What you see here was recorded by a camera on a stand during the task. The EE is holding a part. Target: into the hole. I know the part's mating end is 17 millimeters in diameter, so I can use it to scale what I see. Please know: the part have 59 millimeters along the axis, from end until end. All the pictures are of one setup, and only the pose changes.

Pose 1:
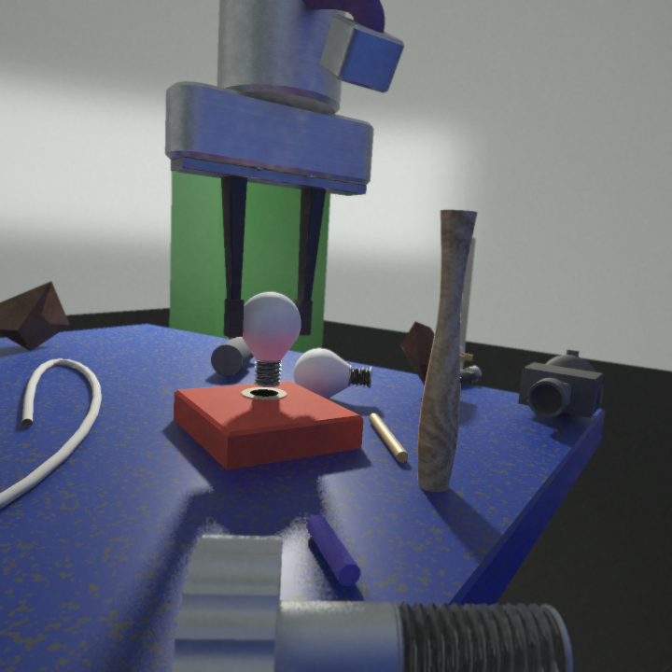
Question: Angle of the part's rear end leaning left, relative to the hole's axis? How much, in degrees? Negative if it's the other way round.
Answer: 0
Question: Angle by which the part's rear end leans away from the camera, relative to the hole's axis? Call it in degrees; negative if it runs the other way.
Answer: 1

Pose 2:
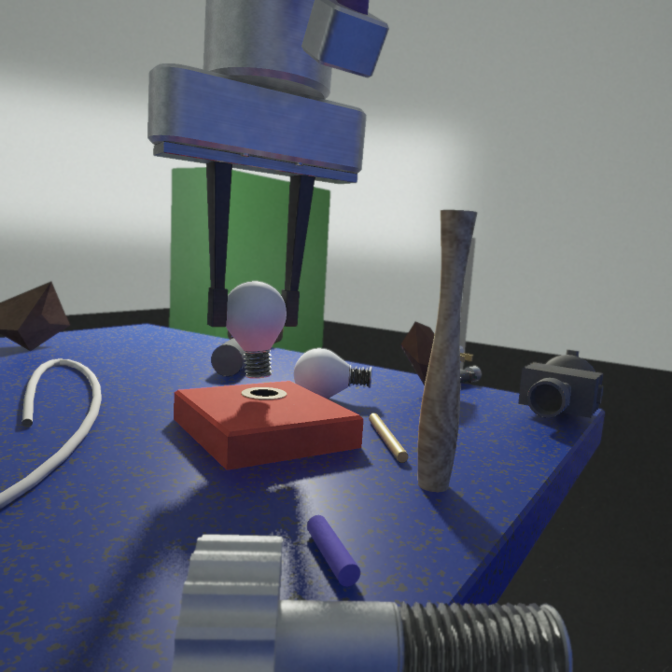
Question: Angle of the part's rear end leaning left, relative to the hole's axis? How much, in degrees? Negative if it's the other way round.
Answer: 6
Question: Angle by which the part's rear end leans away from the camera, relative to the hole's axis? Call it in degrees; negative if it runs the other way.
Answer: 2

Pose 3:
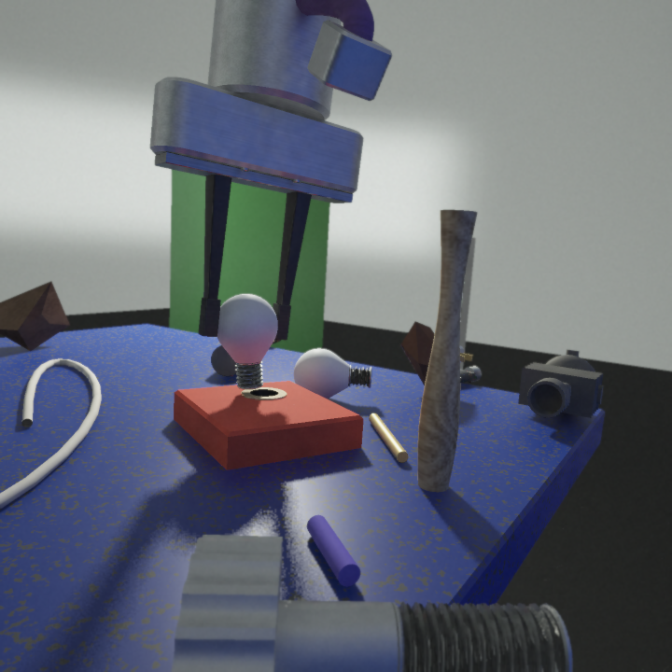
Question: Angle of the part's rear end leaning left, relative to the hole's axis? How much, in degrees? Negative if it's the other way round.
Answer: 5
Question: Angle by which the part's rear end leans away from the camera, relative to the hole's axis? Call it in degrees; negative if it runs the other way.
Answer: -2

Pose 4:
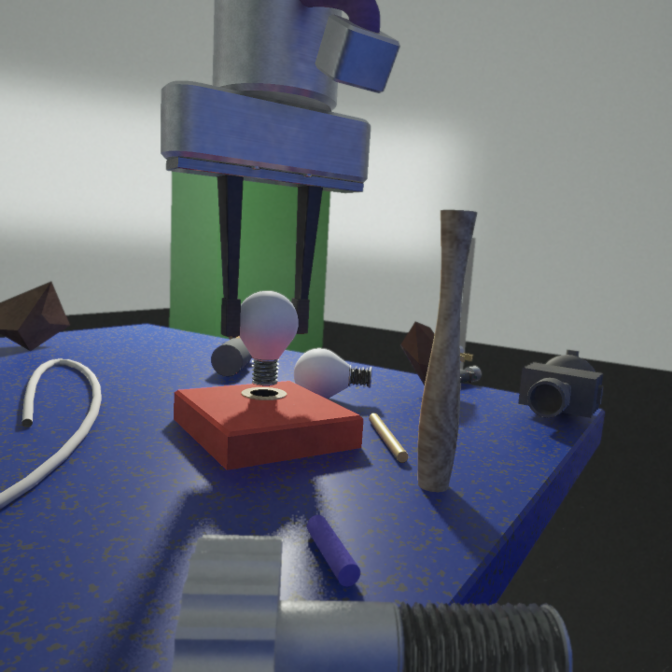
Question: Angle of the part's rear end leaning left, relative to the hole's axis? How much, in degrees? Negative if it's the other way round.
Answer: 0
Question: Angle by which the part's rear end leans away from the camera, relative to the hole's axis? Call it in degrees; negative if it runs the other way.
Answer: 0

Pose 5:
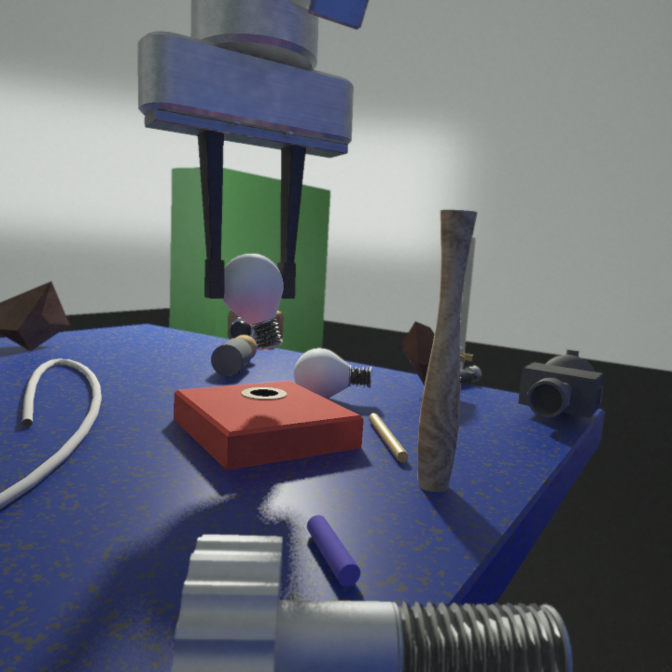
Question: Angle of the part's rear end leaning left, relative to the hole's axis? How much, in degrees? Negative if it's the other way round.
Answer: 19
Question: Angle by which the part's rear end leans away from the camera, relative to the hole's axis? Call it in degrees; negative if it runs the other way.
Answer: 4

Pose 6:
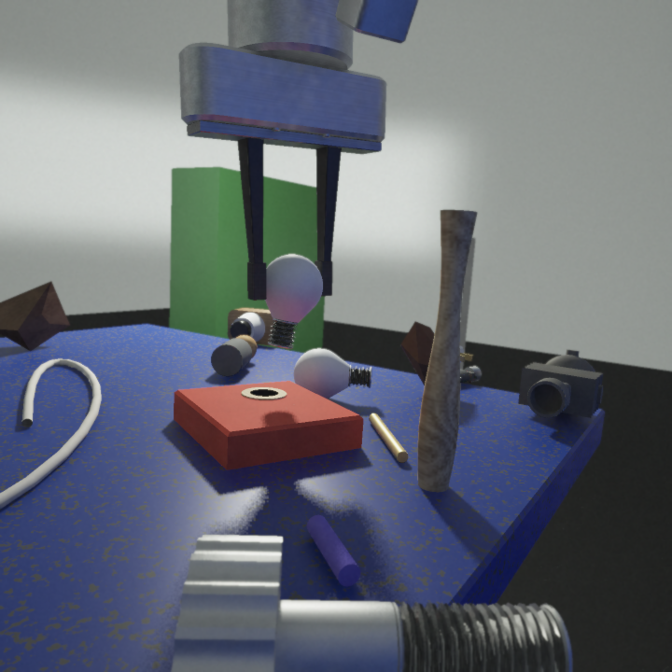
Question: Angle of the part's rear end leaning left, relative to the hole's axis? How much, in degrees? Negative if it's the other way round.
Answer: -9
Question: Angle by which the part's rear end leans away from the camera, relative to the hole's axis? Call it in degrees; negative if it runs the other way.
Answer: 5

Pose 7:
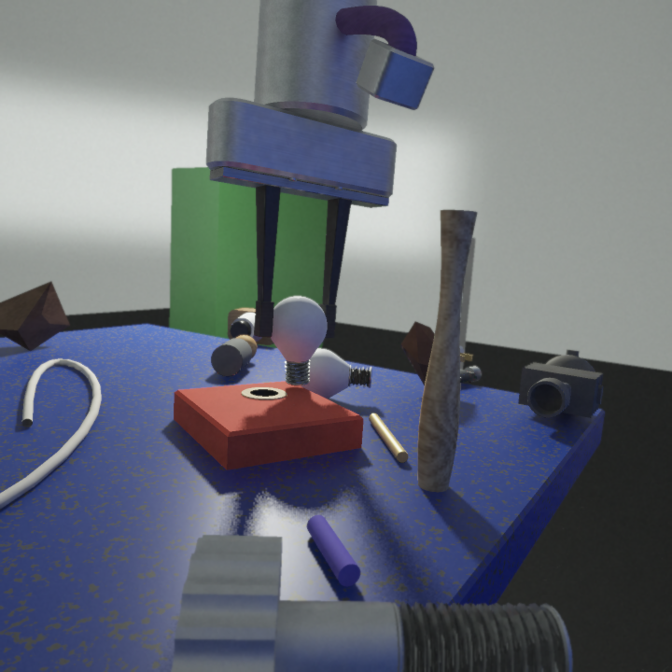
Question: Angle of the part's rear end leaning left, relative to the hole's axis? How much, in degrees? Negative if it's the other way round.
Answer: 3
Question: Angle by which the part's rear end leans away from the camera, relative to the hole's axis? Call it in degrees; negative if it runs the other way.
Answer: -7
